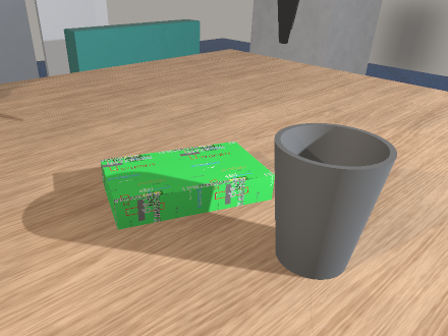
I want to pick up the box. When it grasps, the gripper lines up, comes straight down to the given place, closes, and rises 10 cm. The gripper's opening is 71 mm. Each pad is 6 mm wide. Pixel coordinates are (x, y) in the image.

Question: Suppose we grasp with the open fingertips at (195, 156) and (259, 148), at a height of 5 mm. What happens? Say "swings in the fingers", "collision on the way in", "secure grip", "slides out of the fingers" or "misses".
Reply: misses
